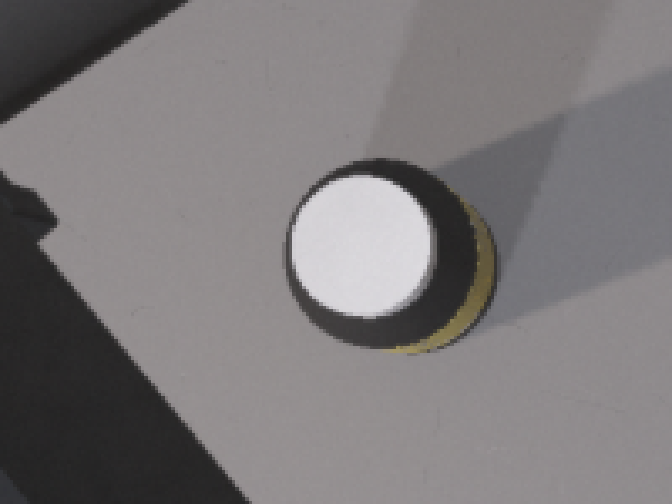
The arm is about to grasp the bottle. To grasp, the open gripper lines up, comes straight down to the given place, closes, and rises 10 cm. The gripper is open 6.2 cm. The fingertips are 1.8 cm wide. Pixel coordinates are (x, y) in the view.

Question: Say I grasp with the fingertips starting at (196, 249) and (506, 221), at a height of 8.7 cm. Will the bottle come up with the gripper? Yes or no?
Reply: No
